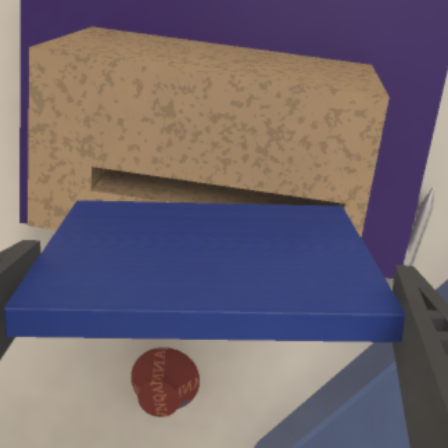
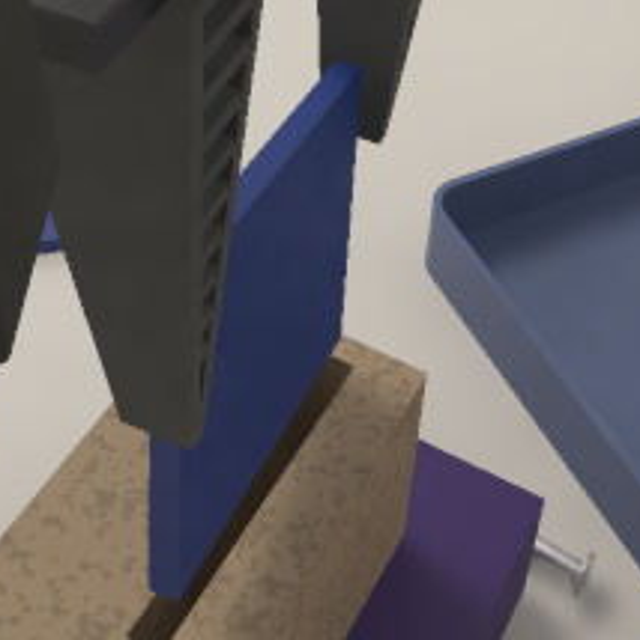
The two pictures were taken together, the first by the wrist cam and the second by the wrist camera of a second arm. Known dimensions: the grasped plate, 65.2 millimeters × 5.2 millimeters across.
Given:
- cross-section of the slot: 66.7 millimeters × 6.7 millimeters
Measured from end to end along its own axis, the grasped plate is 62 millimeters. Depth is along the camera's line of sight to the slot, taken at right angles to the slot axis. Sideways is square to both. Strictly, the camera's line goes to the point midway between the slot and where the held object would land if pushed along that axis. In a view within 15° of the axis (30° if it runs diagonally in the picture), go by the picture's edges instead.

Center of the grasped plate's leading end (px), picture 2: (254,451)
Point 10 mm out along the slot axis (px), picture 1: (211,210)
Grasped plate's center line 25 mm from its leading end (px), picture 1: (209,248)
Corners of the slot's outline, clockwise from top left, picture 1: (91,166), (345,203), (341,227), (90,190)
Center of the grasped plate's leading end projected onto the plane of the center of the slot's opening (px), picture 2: (253,489)
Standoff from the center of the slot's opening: 11 mm
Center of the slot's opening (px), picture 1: (216,197)
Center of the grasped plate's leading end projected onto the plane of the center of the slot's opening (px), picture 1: (216,198)
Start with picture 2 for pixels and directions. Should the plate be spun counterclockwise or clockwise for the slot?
Clockwise
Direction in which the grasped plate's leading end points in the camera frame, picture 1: [-0.03, -0.31, 0.95]
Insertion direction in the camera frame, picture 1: [0.10, -0.35, 0.93]
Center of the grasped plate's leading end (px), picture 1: (210,212)
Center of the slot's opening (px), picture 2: (251,488)
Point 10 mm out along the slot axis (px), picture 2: (252,453)
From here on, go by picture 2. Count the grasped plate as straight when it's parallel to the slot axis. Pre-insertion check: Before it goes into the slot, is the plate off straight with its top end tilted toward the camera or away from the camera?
Its top end is tilted 8° away from the camera.
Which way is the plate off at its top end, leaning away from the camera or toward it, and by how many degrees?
Away from the camera, 8°
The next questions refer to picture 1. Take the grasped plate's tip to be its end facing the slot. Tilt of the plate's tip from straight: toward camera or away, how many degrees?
Away, 5°
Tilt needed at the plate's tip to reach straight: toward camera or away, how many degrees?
Toward, 5°
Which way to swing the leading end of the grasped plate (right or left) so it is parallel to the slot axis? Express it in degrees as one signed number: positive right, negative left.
6
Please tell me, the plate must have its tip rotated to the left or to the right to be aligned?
To the right.
